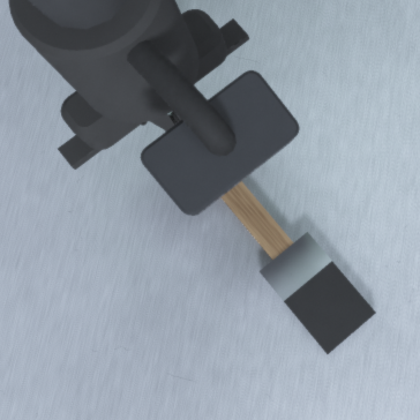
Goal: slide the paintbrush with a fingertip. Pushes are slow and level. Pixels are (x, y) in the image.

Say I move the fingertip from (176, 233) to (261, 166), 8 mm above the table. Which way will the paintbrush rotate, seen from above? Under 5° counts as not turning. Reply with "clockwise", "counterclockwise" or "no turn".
clockwise
